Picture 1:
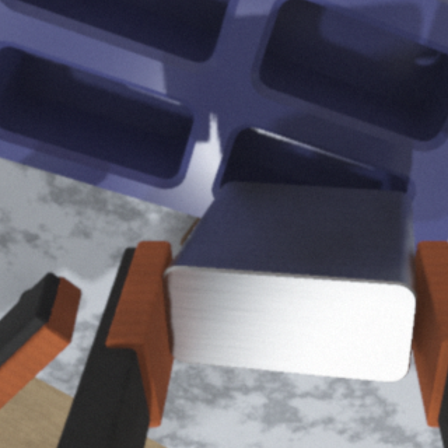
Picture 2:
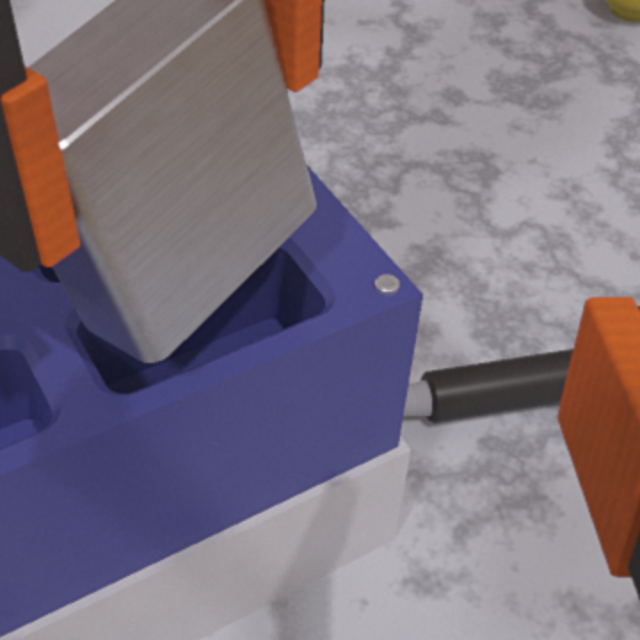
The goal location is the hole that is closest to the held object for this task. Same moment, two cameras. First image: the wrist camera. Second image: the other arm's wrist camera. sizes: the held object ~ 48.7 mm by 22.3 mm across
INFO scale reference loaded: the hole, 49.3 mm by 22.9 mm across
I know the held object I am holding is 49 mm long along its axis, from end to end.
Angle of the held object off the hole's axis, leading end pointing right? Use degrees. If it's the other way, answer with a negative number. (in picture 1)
7

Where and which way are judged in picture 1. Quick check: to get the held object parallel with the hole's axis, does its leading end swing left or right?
left

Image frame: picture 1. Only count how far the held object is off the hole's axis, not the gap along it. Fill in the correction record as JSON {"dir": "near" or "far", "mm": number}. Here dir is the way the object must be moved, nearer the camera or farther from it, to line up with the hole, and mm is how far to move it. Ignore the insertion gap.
{"dir": "near", "mm": 1.6}

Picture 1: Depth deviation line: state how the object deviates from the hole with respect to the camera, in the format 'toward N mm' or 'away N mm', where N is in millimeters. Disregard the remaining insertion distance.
away 1.6 mm

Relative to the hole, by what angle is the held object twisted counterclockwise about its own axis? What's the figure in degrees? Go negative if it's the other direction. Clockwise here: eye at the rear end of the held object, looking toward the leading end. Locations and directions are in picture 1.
20

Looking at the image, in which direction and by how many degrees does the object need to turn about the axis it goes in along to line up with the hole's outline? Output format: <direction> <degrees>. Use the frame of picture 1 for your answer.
clockwise 20

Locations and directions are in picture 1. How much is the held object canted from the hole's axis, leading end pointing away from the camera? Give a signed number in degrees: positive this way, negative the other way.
11

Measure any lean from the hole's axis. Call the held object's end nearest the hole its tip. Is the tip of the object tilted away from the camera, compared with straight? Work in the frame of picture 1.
Yes
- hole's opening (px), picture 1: [313, 192]
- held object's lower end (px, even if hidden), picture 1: [314, 226]
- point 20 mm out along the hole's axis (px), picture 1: [315, 233]
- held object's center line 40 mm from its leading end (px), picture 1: [292, 303]
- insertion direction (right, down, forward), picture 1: [0.00, -0.62, 0.79]
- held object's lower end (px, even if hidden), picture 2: [203, 263]
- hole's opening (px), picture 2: [201, 309]
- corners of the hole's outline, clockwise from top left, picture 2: [68, 316], [279, 235], [333, 302], [113, 394]
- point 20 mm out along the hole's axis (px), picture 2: [196, 237]
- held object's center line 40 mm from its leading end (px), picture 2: [135, 91]
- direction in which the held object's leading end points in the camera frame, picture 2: [0.23, 0.63, 0.74]
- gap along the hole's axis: 14.5 mm
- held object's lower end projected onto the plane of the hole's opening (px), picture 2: [206, 313]
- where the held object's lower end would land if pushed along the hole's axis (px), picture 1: [312, 197]
